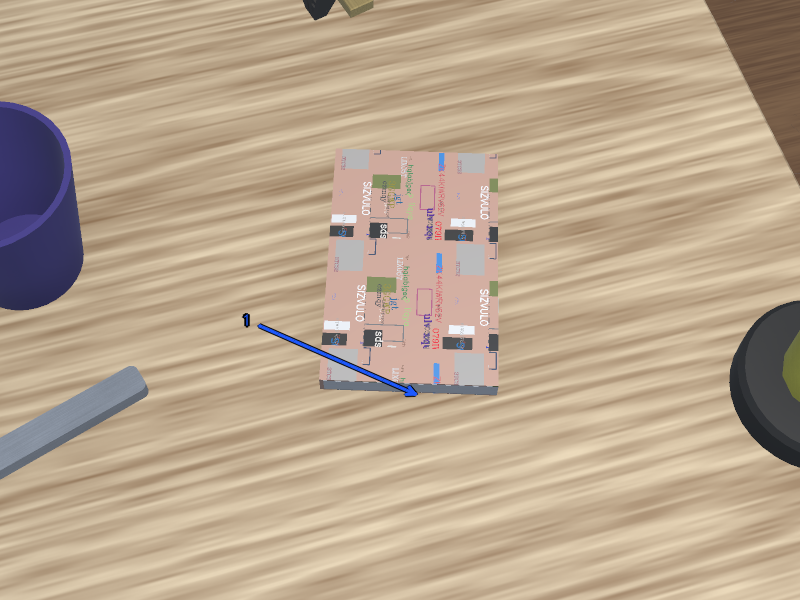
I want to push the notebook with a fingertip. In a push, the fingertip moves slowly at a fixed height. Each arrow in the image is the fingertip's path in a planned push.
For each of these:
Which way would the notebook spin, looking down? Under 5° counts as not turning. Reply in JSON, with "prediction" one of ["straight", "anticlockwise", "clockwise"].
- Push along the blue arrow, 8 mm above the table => {"prediction": "anticlockwise"}
